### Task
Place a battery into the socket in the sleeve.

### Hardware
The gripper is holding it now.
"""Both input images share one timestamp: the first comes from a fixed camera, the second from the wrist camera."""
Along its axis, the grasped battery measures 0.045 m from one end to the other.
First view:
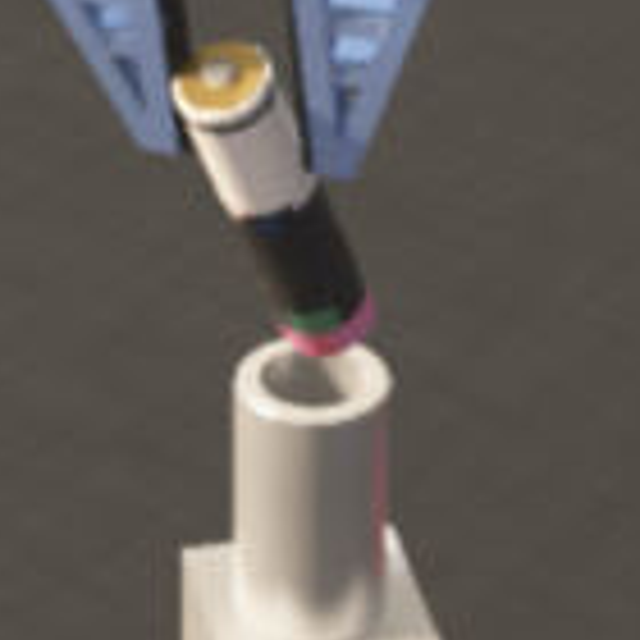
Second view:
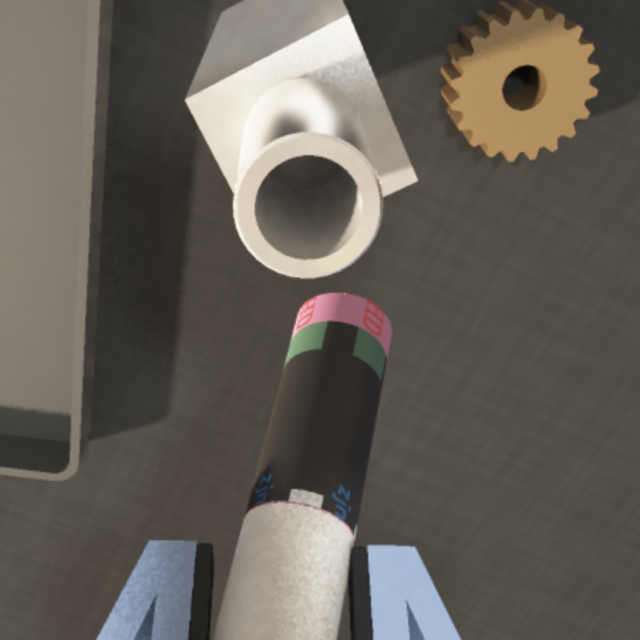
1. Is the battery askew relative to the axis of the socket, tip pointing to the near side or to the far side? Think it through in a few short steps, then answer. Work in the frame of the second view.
Tip at (344, 324)
30 mm back along its center line: (291, 563)
If it were straight, that would be at (364, 478)
The difference has a component of 97.8 px to the far side
At about 9.25 px/mm, that's 97.8 / 9.25 = 10.6 mm
Its back end leans asin(10.6 / 30) = 21° that way, so its tip points to the near side
Final answer: near side
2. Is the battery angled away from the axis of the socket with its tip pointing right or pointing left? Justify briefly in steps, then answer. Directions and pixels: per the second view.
Tip at (344, 324)
30 mm back along its center line: (291, 563)
If it were straight, that would be at (364, 478)
The difference has a component of 82.7 px left
At about 11.5 px/mm, that's 82.7 / 11.5 = 7.2 mm
Its back end leans asin(7.2 / 30) = 14° that way, so its tip points right
Final answer: right
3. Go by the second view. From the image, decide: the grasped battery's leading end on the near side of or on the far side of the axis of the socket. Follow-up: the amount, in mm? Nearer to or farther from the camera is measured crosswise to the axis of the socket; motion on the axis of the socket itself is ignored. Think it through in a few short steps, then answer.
The second view: tip at (344, 324), socket at (308, 209)
The first view: tip at (330, 321), socket at (313, 377)
Let g be the gap along the axis, d the offset away from the second view's camera, and s the offset to the right in the second view
s ≈ 2.8 mm
In the second view it looks 12.7 mm out along the axis: 0.31 g + 0.95 d - 0.04 s = 12.7
In the first view it looks 6.3 mm out along the axis: 0.83 g - 0.55 d - 0.06 s = 6.3
Solving: g = 13.8 mm, d = 9.0 mm
Final answer: 9.0 mm to the far side
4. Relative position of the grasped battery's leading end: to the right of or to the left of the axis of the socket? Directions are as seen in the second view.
right
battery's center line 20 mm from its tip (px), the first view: (282, 213)
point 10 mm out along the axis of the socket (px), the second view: (310, 238)
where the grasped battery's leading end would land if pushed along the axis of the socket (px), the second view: (338, 277)
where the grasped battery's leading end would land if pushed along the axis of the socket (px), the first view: (329, 422)
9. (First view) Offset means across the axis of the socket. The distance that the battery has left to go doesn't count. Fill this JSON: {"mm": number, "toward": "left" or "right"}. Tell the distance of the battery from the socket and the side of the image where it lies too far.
{"mm": 1.9, "toward": "right"}
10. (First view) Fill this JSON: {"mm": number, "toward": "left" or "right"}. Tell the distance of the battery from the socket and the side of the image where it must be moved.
{"mm": 1.9, "toward": "left"}
